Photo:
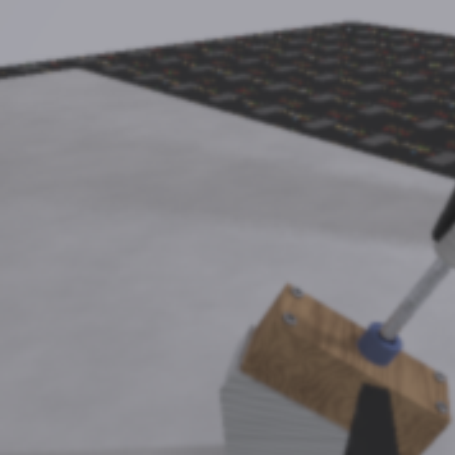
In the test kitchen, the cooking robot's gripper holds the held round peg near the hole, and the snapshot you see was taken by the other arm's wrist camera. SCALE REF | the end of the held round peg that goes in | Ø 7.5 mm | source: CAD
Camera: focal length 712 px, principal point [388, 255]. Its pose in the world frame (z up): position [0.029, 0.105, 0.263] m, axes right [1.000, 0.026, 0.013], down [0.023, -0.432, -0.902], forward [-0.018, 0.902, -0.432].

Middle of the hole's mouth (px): [386, 336]
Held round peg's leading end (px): [386, 333]
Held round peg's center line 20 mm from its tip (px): [413, 301]
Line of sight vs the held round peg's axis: 62°
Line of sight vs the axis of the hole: 63°
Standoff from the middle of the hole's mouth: 3 mm
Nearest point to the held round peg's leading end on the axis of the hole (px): [389, 332]
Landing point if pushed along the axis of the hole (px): [383, 338]
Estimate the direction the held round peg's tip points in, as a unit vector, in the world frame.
[-0.55, 0.03, -0.83]
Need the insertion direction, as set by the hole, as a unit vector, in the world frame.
[-0.55, 0.00, -0.83]
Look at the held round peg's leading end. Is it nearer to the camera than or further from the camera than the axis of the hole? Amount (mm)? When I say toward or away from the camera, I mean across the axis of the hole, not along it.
Unclear from this view: probably between 10 mm nearer and 1 mm further. I'd look again from closer, or from another side.
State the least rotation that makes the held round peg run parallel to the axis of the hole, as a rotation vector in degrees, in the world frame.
[-1, 0, 1]
